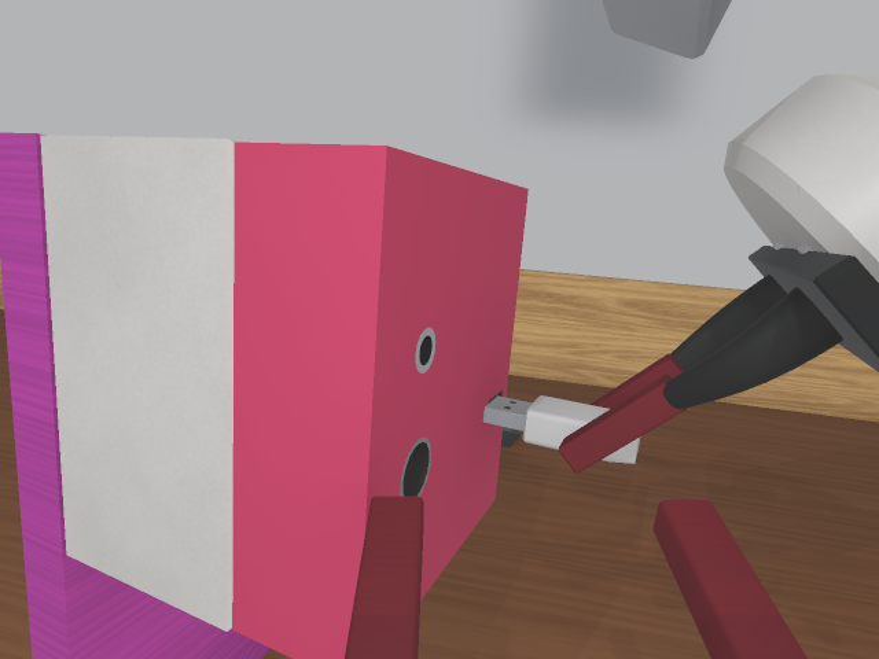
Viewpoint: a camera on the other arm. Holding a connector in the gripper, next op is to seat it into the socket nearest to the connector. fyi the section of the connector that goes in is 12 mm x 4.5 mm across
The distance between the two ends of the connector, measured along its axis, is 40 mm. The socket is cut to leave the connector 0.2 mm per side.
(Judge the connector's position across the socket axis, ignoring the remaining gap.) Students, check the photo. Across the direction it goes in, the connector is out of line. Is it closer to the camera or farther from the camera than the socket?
Closer
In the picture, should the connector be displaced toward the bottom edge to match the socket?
No
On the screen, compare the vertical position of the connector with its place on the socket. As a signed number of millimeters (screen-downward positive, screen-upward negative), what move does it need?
-2 mm
